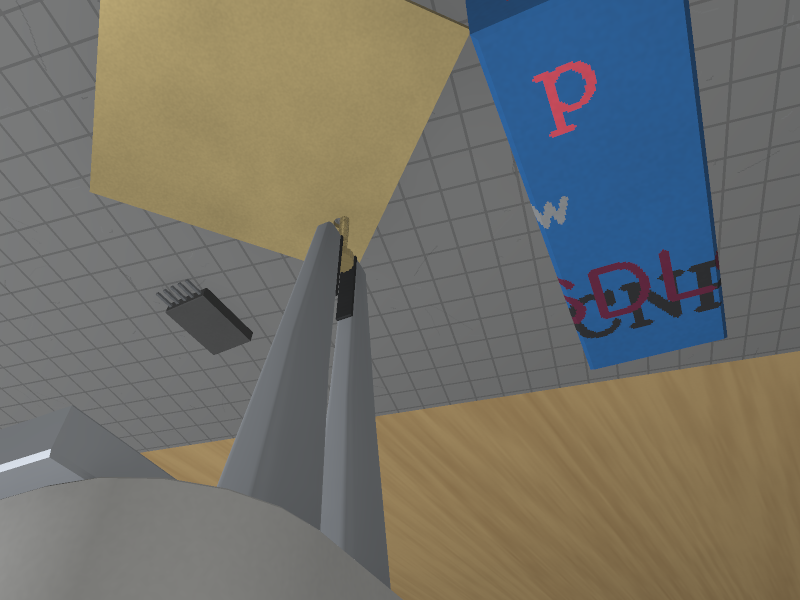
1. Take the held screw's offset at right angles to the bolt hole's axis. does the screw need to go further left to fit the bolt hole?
yes
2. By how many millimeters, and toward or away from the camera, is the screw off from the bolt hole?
2.3 mm toward the camera.
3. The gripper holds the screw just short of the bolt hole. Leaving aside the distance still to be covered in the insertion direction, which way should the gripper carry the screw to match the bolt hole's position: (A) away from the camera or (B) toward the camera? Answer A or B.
A
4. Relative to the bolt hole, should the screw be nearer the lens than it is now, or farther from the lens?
Farther
